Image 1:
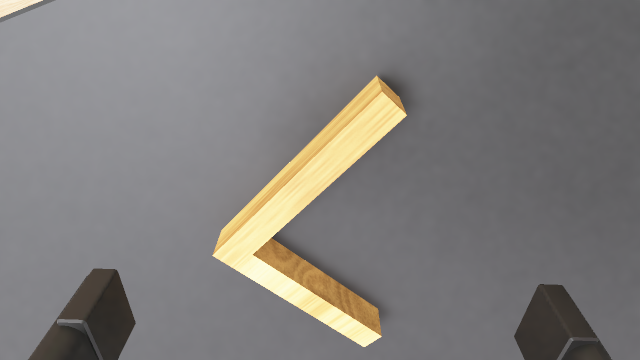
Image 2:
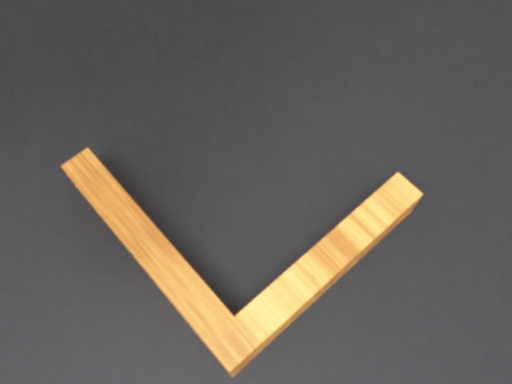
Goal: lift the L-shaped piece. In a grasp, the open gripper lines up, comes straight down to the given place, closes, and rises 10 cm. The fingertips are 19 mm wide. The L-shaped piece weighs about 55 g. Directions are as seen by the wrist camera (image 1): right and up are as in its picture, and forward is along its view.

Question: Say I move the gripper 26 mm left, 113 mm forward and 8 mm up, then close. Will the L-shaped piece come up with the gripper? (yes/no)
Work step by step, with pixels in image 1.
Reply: Open fingertips: (181, 222) and (373, 228)
Their height above the table: 19 mm
Way in: clear.
The fingers overlap it by 4 mm from their tips.
Width at the pads: 37 mm
Once gripped, the pads press on it head-on.
Weight: about 55 g
Center of mass: (306, 236), 29 mm horizontally from the middle of where it's gripped
The pads can hold that.
Answer: yes
